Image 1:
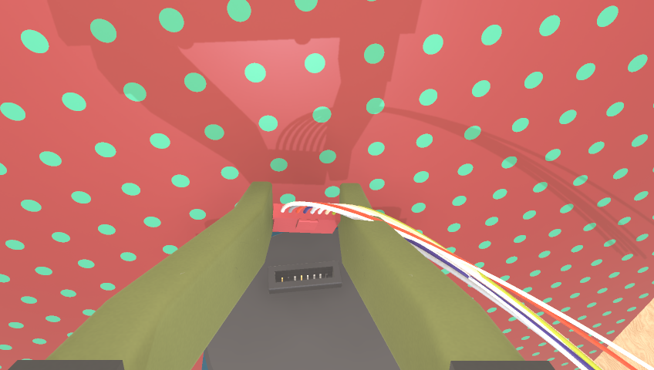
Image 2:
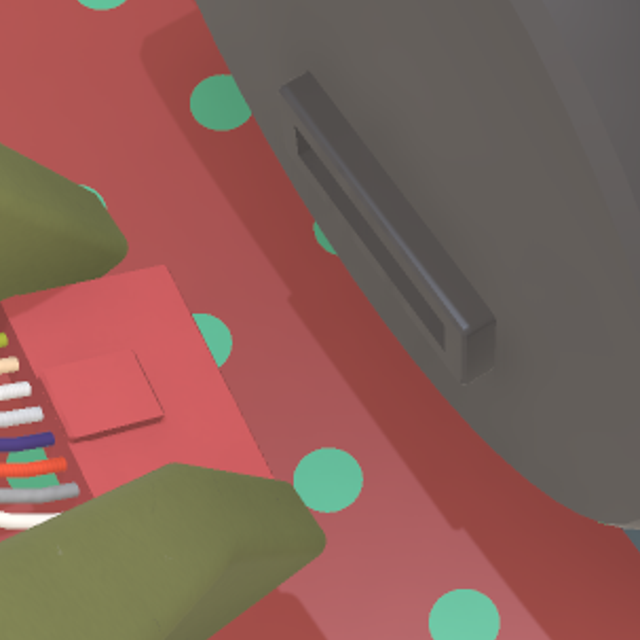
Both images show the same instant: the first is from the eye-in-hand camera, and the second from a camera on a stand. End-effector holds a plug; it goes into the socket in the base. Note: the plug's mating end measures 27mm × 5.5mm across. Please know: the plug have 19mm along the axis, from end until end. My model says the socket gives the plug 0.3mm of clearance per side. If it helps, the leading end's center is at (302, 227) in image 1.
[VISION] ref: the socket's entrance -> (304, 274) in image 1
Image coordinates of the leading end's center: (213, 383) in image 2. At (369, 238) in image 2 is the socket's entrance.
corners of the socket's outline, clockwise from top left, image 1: (274, 271), (332, 266), (334, 277), (274, 282)
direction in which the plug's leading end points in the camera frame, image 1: [-0.18, 0.42, 0.89]
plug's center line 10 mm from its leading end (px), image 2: (128, 405)
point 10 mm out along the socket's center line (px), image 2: (286, 287)
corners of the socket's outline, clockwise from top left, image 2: (294, 125), (445, 326), (445, 352), (298, 155)
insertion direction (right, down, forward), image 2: [0.82, -0.52, 0.25]
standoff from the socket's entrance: 19.8 mm
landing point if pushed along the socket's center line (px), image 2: (372, 289)
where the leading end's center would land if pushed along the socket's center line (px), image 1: (303, 253)
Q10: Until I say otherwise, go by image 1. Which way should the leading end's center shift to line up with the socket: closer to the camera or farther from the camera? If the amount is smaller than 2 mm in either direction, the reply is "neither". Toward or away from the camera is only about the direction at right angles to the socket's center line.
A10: closer
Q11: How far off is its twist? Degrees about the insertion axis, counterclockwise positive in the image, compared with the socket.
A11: -4
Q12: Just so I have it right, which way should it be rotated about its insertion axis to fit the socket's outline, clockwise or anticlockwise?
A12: Anticlockwise
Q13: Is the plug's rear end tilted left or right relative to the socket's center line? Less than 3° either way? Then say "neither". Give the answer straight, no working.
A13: right
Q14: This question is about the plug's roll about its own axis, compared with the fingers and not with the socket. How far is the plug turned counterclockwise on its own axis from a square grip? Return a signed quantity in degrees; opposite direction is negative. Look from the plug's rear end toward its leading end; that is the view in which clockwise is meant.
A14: +1
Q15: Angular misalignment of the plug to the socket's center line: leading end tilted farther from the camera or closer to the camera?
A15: farther
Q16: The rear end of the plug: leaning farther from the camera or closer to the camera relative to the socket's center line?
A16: closer
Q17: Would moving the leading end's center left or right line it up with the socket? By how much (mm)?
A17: 0.6 mm right
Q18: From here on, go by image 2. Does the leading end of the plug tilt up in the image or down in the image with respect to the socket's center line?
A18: down
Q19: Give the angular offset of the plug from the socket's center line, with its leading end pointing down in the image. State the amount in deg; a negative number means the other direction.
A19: +15
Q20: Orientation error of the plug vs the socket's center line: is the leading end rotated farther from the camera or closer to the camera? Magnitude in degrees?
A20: 19° farther
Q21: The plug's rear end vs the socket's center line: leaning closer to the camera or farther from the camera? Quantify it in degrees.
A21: 19° closer
